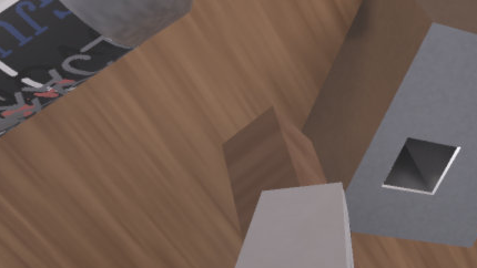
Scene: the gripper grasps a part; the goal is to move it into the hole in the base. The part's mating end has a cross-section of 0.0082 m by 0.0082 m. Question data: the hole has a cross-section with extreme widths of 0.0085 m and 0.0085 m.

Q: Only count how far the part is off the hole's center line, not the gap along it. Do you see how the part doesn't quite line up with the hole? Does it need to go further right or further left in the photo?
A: It needs to go further right.

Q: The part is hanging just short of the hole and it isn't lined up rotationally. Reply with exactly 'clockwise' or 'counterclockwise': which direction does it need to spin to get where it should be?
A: counterclockwise

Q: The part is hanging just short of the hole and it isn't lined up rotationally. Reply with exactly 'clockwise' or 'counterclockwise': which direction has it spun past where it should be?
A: clockwise

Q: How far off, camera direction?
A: 17.7 mm too close to the camera.

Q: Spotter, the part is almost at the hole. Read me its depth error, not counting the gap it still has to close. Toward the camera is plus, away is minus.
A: +17.7 mm

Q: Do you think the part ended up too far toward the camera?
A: Yes
